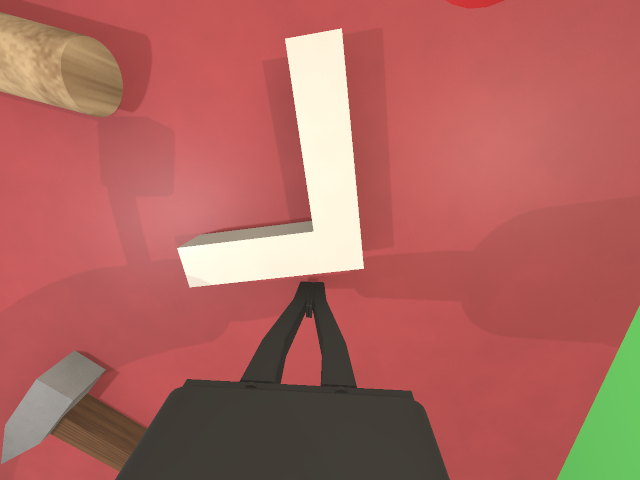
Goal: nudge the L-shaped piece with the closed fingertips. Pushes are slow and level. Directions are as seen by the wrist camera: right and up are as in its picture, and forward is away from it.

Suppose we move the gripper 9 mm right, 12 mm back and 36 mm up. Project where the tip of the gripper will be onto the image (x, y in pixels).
[325, 237]

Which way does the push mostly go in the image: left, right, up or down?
up

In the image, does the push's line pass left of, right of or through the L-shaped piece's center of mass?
Right of it

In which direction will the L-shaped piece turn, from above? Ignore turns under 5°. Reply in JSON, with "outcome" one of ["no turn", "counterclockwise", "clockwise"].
{"outcome": "counterclockwise"}

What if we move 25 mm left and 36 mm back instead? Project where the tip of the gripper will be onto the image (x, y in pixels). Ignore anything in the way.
[266, 299]

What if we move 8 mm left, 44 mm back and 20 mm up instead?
[295, 266]

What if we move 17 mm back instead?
[311, 292]
